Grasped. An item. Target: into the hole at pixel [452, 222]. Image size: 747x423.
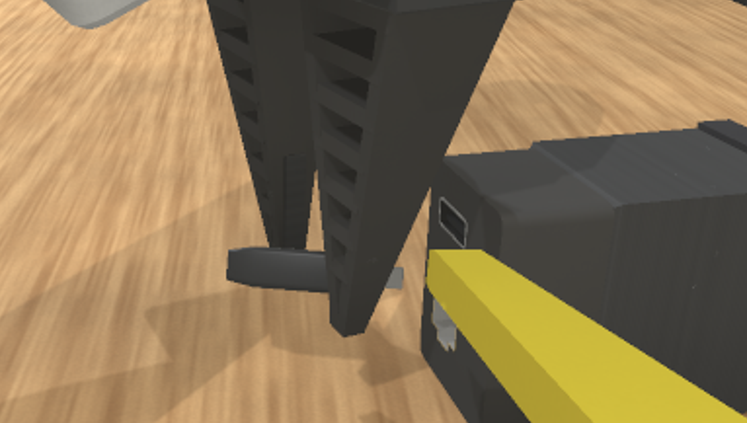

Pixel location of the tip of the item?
(402, 278)
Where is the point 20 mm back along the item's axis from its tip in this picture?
(308, 271)
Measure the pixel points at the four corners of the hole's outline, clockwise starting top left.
(441, 198), (466, 223), (464, 247), (439, 220)
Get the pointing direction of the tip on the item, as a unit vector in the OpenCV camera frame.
[0.98, 0.06, -0.21]
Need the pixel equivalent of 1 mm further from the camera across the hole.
1.9
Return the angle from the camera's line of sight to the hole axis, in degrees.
68 deg
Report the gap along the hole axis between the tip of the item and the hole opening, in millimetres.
9.9 mm
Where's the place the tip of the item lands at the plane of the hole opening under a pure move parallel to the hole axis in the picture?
(447, 274)
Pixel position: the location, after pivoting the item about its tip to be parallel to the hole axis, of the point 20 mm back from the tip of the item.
(310, 287)
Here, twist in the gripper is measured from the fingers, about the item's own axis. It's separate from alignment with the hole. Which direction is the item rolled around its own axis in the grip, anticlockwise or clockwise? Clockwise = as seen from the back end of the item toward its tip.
anticlockwise
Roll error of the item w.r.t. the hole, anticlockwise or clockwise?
anticlockwise
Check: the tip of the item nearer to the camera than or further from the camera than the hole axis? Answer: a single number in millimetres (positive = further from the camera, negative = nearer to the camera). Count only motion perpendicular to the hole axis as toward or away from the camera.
+6.2
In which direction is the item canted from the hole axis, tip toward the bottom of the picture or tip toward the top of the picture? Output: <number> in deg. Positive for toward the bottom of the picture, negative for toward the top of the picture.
+10
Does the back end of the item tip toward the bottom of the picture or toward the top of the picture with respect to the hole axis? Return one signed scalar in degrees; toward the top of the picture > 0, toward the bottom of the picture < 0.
+10
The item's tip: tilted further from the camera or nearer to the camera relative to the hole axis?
nearer
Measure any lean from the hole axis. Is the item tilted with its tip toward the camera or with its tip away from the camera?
It's tilted 18° with its tip toward the camera.
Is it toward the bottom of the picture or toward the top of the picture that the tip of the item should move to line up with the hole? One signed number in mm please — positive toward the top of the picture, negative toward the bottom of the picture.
+10.8
